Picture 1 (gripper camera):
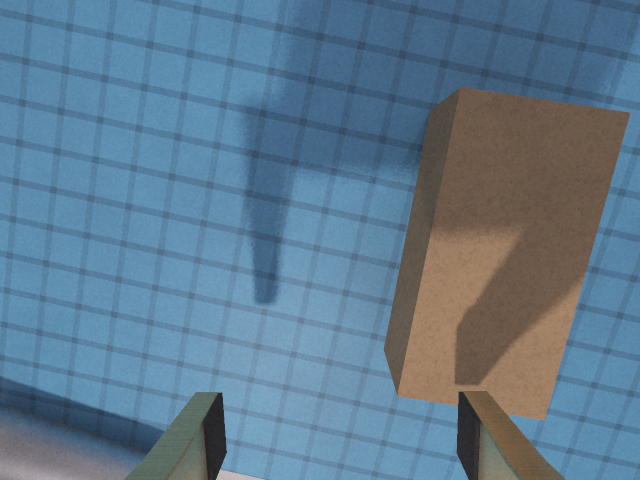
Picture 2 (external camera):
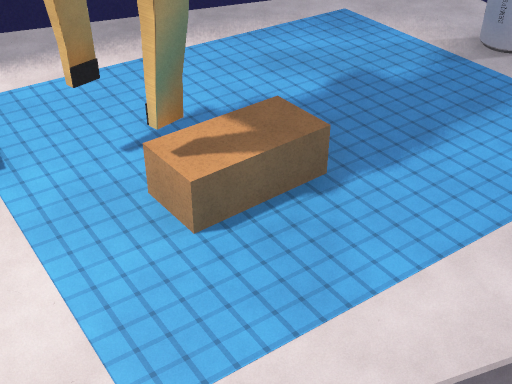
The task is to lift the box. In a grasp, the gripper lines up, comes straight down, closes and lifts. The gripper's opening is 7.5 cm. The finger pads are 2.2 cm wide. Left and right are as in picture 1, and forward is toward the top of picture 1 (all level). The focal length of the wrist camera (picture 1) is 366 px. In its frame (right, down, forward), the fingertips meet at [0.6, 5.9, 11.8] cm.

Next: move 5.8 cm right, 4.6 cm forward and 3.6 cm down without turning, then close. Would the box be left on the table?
No.

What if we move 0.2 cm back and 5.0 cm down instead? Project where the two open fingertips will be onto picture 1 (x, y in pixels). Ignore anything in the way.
[257, 356] and [420, 354]

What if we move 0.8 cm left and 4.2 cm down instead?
[235, 361] and [406, 360]

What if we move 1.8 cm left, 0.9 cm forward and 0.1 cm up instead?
[166, 397] and [401, 397]

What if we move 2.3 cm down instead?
[242, 384] and [437, 383]
